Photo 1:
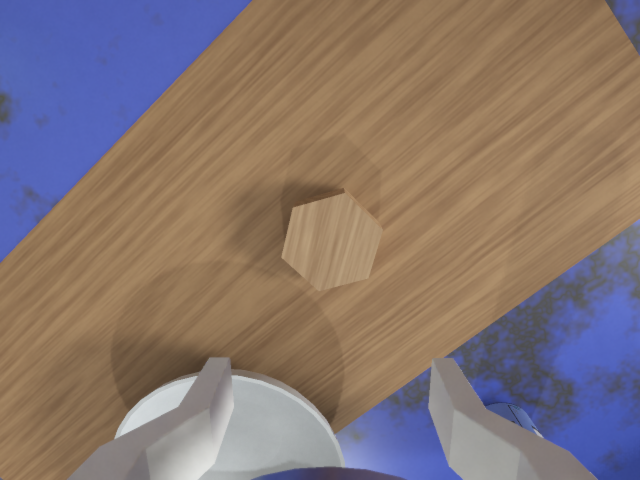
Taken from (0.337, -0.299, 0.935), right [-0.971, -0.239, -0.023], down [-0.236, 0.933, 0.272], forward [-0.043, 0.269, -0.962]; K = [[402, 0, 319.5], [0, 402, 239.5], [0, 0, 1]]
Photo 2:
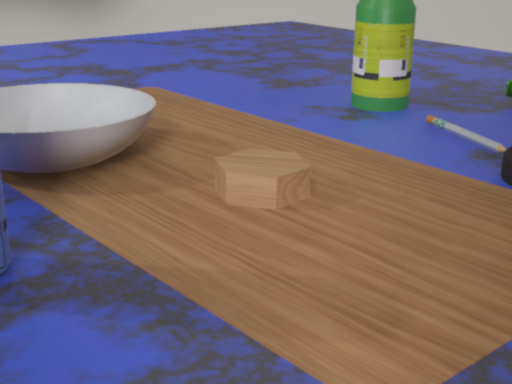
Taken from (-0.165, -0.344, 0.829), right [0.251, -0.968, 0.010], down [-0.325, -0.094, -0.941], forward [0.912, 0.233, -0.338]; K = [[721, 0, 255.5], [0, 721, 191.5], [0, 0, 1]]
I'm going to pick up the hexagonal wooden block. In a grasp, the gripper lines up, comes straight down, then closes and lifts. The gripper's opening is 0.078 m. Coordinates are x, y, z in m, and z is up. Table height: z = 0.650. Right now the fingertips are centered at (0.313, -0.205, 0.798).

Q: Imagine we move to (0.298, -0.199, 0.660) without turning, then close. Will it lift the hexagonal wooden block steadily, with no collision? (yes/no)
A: no

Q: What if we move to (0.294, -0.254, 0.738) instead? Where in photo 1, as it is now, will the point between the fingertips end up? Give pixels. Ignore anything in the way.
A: (389, 238)

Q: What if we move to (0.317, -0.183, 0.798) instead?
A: (307, 425)

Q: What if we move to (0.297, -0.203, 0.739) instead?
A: (357, 325)

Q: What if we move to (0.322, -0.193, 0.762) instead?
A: (306, 355)
